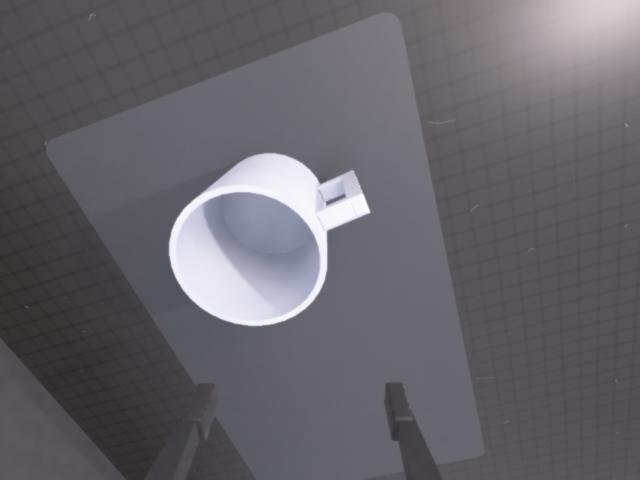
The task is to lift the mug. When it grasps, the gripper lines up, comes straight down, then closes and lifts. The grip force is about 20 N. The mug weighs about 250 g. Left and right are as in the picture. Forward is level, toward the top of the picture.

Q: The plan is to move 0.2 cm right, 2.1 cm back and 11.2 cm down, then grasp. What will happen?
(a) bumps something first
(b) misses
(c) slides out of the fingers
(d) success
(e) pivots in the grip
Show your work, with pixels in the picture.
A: Open fingertips: (267, 286) and (358, 285)
Their height above the table: 4.9 cm
Way in: a finger hits the mug at (245, 319).
Answer: a
